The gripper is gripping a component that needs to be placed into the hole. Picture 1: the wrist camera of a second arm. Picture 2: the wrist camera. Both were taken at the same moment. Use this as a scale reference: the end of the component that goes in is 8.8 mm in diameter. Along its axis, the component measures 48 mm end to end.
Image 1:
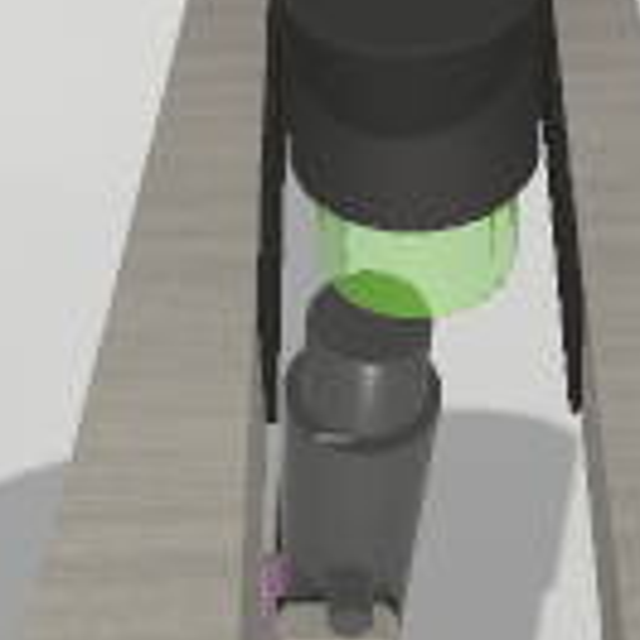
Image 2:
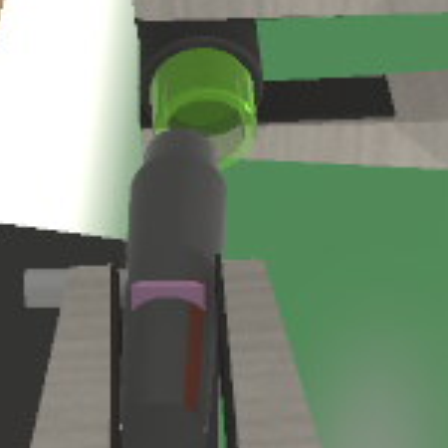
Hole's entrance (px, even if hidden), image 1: [418, 250]
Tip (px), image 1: [370, 316]
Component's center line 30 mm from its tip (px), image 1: [345, 572]
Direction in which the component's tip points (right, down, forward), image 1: [0.08, -0.77, -0.63]
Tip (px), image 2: [180, 157]
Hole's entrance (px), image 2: [204, 131]
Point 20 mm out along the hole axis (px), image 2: [212, 236]
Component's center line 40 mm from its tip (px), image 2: [166, 377]
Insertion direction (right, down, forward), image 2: [-0.03, -0.64, 0.77]
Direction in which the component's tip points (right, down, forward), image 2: [0.04, -0.57, 0.82]
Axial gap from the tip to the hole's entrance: 9.4 mm
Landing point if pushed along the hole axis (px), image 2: [178, 110]
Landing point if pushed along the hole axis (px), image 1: [365, 217]
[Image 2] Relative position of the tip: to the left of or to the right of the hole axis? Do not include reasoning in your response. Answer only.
Left
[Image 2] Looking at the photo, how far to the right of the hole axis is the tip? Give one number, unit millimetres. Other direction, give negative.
-3.1
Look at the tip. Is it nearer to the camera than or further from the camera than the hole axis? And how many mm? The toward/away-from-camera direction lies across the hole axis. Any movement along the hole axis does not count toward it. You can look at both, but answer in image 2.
Nearer, 3.6 mm
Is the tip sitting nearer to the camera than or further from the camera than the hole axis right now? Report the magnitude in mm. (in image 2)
Nearer, 3.6 mm
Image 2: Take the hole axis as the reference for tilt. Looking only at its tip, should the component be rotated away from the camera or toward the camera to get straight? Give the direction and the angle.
Toward the camera, 6°
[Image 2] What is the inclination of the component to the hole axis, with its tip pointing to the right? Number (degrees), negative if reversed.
+4
